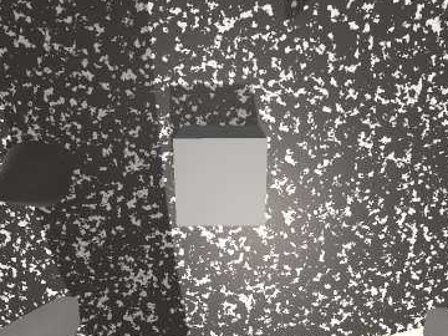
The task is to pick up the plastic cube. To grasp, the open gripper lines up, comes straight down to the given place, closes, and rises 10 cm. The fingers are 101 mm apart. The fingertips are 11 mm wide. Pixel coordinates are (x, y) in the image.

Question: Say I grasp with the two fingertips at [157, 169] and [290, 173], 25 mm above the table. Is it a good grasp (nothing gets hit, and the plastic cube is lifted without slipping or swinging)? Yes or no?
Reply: Yes
